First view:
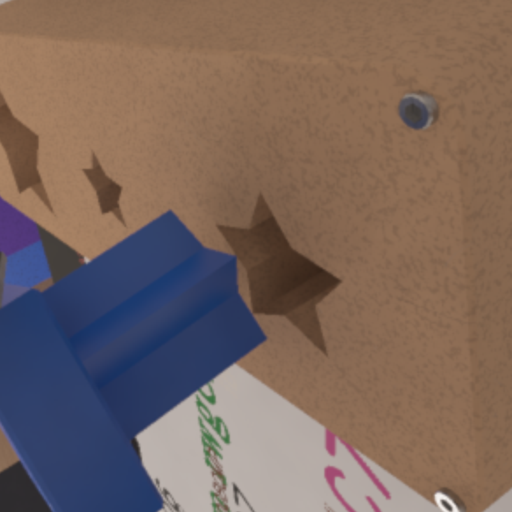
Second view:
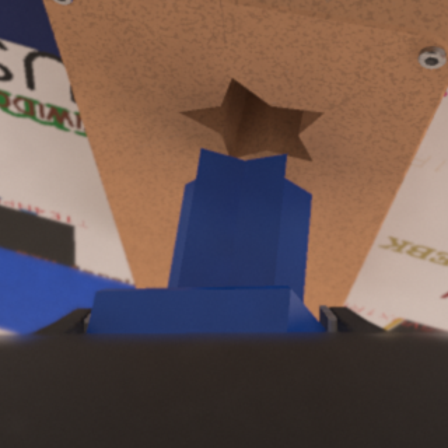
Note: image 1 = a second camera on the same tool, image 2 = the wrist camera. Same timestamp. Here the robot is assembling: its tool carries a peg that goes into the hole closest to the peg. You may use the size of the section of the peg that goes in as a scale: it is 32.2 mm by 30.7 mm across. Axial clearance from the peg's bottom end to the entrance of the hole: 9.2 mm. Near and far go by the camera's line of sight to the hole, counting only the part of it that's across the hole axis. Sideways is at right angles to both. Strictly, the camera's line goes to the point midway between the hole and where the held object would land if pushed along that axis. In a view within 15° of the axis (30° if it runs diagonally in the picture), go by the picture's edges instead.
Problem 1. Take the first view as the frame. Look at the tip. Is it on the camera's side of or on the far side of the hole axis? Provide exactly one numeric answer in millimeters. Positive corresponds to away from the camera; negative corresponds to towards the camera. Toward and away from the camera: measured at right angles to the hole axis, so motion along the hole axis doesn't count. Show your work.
The first view: tip at x=210, y=278, hole at x=276, y=274
The second view: tip at x=246, y=179, hole at x=255, y=126
Let g be the gap along the axis, d the offset away from the first view's camera, and s the offset downward in the first view
s ≈ -5.9 mm
In the first view it looks 11.8 mm out along the axis: 0.87 g + 0.5 d + 0.01 s = 11.8
In the second view it looks 1.0 mm across the axis (right is positive): 0.68 d + 0.73 s = 1.0
Solving: g = 9.1 mm, d = 7.8 mm
Answer: 7.8
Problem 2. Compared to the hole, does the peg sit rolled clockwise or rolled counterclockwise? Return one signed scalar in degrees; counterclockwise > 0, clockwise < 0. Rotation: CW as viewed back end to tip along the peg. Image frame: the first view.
23
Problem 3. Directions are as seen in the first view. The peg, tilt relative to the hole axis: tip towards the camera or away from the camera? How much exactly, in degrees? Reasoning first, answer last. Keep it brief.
If it were straight, the peg would be seen about 65° from end-on
It's seen about 68° from end-on
Its back end leans 68 - 65 = 3° away from the camera, so its tip points towards the camera
Answer: Towards, 3°
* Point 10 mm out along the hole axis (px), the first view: x=237, y=296
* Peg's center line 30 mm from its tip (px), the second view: x=231, y=295
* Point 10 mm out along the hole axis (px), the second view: x=246, y=162
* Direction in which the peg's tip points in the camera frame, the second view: [0.14, -0.88, 0.45]
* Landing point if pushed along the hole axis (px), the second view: x=254, y=148
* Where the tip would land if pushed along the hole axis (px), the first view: x=244, y=259
